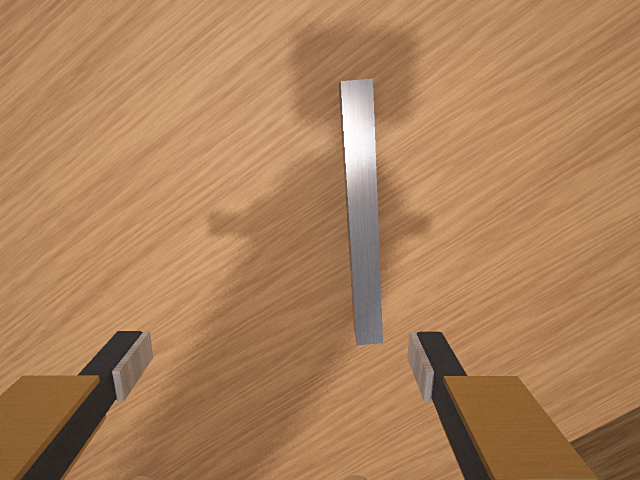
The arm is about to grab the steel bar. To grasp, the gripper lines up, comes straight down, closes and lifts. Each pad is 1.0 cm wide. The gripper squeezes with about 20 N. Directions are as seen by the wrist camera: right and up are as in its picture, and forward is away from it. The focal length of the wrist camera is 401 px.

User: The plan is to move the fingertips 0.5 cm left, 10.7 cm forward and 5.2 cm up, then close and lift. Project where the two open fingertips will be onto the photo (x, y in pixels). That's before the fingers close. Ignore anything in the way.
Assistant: (221, 205) and (359, 206)

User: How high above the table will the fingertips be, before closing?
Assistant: 1.1 cm

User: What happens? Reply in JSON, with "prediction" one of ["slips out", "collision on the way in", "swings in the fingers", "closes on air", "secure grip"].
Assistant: {"prediction": "collision on the way in"}

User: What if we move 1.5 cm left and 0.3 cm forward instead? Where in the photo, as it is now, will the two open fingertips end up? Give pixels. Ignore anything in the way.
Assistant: (108, 341) and (358, 342)

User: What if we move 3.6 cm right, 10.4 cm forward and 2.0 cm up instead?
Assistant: (292, 261) and (431, 262)

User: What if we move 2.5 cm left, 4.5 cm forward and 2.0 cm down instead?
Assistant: (137, 363) and (326, 363)

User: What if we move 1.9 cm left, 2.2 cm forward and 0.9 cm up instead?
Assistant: (126, 303) and (343, 304)
